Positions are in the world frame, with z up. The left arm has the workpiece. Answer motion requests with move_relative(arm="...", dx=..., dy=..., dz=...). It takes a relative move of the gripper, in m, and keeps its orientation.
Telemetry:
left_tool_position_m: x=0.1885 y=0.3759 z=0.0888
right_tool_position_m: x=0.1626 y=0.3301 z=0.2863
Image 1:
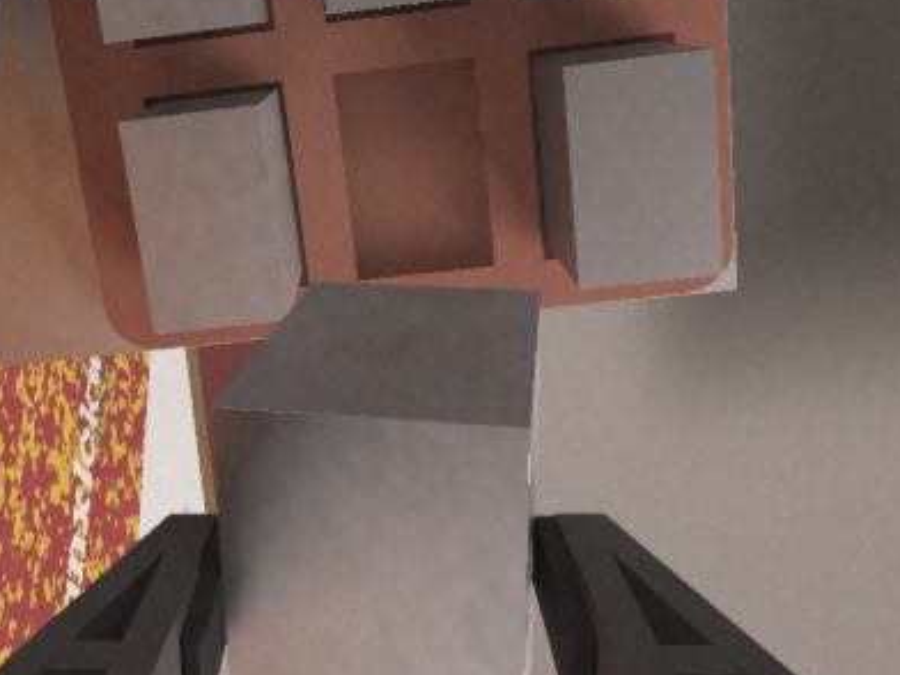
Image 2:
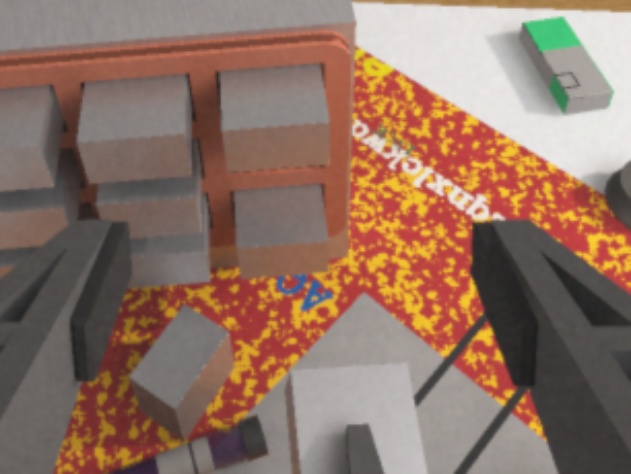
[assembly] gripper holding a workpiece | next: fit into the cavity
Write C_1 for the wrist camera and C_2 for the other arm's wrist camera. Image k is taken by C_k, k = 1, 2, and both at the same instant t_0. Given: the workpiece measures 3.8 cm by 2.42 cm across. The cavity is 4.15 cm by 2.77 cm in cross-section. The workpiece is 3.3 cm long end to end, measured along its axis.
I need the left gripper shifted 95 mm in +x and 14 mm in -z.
move_relative(arm="left", dx=0.0950, dy=0.0000, dz=-0.0140)
